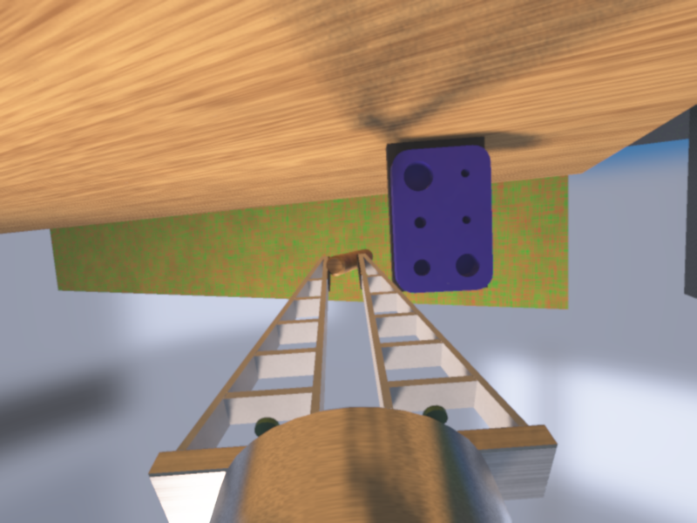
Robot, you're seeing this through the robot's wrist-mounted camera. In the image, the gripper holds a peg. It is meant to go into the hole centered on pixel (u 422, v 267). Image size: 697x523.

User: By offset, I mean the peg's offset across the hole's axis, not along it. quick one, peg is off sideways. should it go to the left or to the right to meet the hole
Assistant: to the right

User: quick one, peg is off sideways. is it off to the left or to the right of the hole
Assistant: to the left

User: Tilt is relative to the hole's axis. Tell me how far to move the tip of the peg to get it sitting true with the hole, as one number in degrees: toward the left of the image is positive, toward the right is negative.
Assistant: 16°

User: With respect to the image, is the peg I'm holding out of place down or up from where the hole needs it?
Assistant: up

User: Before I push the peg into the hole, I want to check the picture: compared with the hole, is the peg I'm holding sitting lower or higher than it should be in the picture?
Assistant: higher

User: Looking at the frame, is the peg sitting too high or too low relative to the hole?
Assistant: Too high
